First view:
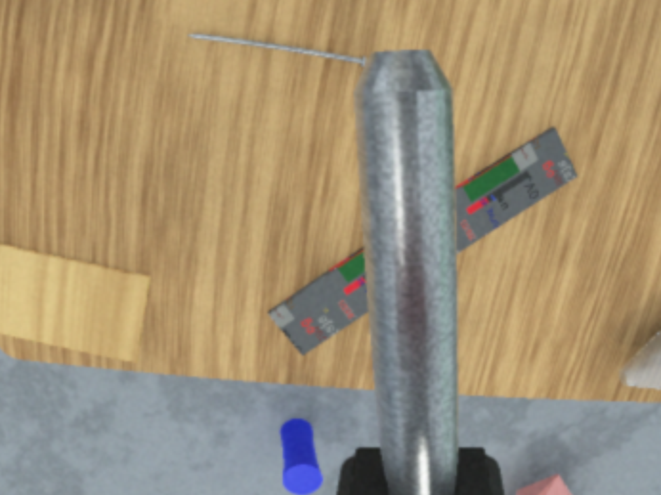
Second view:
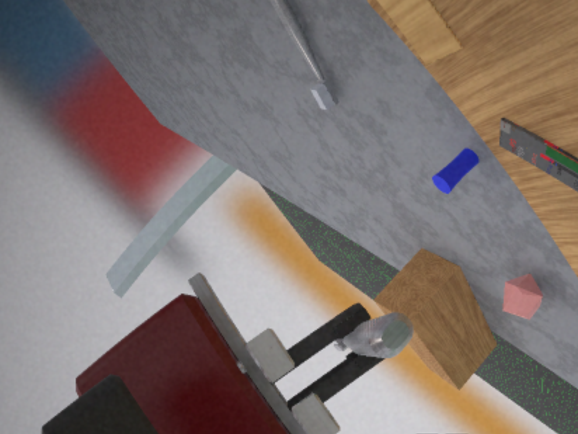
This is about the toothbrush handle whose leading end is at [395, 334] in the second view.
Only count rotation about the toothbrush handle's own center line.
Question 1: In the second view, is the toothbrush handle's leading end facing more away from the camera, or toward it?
toward
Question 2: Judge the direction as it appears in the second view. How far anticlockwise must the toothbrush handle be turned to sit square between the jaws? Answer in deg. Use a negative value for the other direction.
-14
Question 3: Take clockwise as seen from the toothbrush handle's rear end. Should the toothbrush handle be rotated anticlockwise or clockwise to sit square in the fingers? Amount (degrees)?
anticlockwise, 14°
